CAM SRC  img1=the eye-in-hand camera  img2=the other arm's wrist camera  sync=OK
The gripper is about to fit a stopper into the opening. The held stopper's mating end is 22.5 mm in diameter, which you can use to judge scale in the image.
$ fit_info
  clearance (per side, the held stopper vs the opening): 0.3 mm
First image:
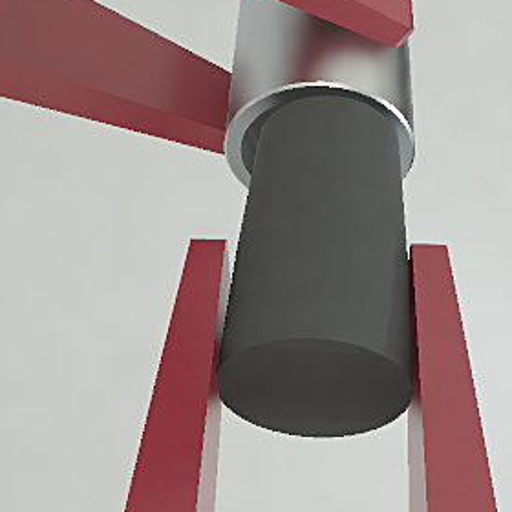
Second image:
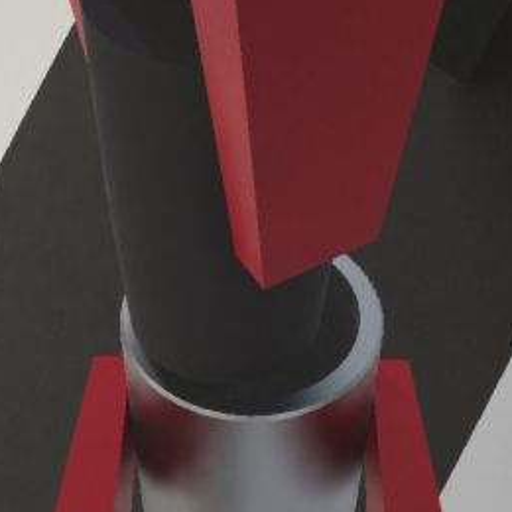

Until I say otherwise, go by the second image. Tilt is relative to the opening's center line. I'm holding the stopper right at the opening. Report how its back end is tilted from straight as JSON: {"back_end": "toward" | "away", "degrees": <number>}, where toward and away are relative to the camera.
{"back_end": "toward", "degrees": 2}
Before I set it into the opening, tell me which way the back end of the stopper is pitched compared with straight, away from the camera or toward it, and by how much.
Toward the camera by 2°
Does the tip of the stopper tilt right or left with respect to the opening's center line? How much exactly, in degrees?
Left, 1°
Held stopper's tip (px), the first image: (329, 146)
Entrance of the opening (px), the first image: (319, 153)
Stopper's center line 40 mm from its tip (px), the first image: (313, 388)
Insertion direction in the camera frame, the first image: [0.03, -0.79, 0.61]
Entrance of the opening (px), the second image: (251, 312)
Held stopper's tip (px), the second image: (225, 307)
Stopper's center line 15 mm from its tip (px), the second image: (226, 205)
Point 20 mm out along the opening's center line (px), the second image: (253, 169)
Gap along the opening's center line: 1 mm
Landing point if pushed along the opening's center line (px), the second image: (225, 312)
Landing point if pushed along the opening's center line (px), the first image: (329, 142)
